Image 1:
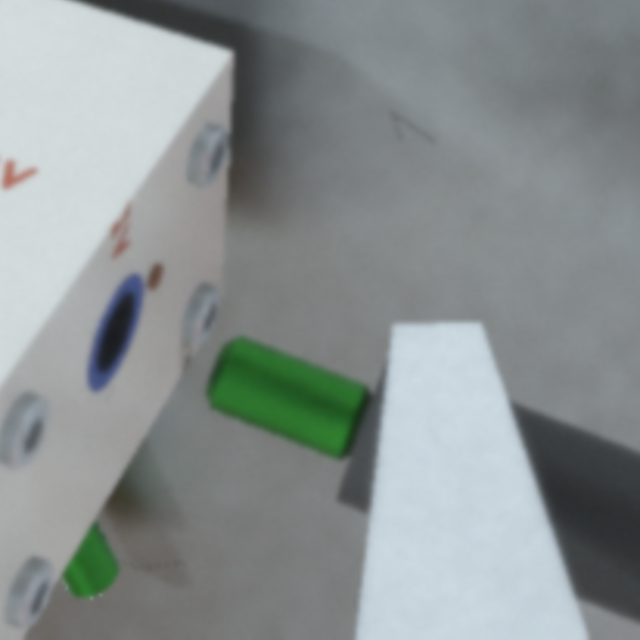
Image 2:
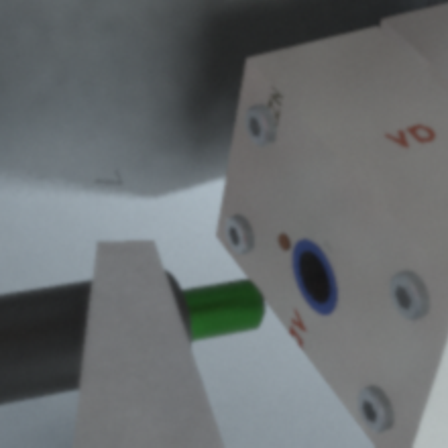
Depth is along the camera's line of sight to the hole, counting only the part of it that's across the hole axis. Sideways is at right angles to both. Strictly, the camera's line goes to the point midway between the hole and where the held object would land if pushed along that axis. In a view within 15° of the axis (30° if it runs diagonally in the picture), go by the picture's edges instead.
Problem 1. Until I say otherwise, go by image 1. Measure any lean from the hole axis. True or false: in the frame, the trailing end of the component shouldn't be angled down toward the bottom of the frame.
True
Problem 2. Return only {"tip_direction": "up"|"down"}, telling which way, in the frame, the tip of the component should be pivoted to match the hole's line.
{"tip_direction": "down"}
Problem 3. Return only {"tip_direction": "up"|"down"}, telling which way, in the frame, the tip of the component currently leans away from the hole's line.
{"tip_direction": "up"}
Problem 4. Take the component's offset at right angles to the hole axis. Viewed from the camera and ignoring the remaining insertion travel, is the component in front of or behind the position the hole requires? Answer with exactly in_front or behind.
in_front
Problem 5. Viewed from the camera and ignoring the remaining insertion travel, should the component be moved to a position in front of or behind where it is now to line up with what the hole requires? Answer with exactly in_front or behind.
behind
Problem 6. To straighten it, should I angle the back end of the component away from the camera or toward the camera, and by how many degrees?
Toward the camera, 8 degrees
